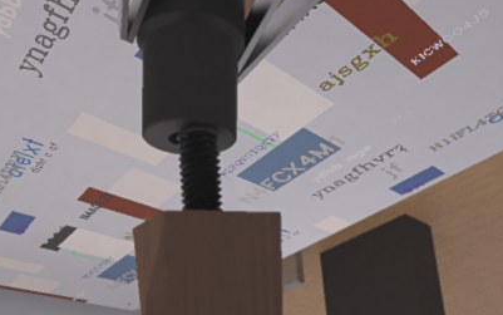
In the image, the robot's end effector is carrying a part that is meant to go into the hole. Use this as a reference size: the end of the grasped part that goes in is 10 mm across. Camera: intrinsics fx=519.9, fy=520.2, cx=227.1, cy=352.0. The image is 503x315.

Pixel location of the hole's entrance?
(189, 139)
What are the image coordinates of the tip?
(197, 133)
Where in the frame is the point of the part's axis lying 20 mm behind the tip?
(203, 221)
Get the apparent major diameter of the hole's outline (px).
43 px
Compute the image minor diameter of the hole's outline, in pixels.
16 px
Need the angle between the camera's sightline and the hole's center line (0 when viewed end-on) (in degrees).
70 degrees
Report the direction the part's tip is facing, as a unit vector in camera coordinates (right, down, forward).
[-0.06, -0.99, -0.11]
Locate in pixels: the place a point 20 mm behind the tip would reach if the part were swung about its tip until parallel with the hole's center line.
(196, 220)
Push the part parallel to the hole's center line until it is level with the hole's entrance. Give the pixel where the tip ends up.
(198, 130)
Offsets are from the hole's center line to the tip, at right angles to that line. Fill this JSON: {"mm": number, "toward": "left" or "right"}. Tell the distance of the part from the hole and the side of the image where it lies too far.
{"mm": 2.0, "toward": "right"}
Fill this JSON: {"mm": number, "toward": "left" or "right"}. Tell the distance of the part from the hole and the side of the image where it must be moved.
{"mm": 2.0, "toward": "left"}
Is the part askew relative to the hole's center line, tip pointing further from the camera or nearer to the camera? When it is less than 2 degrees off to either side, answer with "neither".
Nearer
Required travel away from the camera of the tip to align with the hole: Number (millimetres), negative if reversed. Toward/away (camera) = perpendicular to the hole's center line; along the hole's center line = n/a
+5.7
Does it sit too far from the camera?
No.
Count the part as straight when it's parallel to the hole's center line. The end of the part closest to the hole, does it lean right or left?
It leans left.
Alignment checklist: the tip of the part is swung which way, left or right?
left
